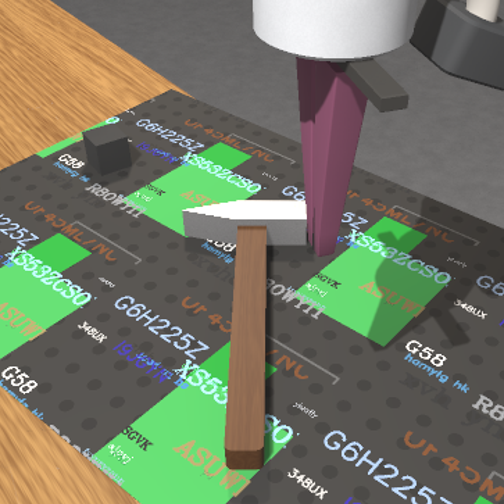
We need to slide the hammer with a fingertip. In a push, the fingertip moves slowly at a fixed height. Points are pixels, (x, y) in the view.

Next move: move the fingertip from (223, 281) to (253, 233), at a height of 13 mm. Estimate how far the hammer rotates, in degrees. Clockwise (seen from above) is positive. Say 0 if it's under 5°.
-17
